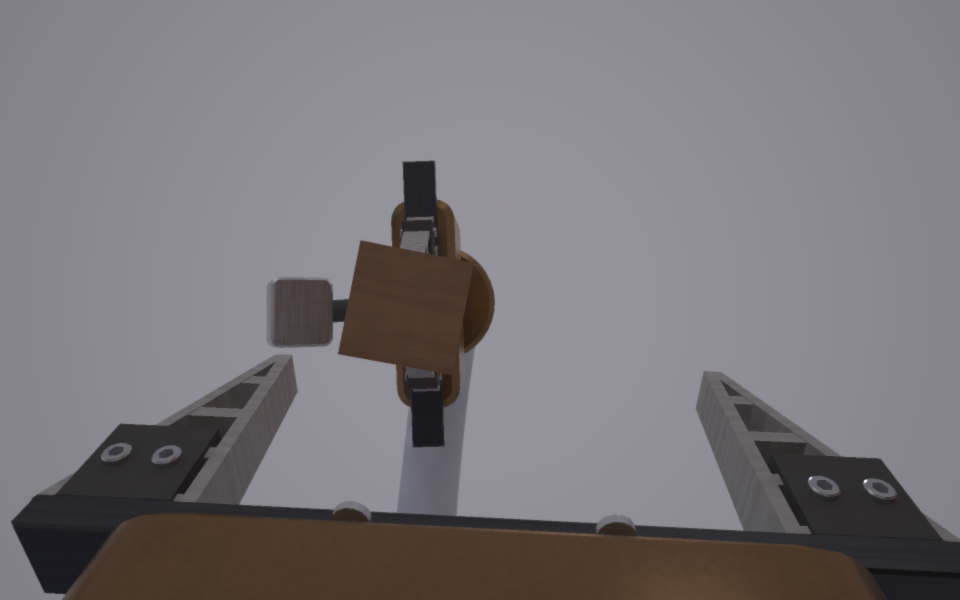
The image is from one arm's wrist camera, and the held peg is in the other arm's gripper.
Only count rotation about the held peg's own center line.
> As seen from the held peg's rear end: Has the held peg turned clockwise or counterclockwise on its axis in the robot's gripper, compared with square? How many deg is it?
Counterclockwise, 13 degrees
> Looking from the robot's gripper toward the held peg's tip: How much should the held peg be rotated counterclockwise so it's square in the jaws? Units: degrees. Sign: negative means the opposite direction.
-13
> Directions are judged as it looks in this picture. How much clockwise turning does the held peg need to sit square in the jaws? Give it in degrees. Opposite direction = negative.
-13
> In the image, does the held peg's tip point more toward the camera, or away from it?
Toward
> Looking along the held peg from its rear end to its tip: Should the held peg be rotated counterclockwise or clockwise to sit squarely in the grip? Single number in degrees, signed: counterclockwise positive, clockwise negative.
-13
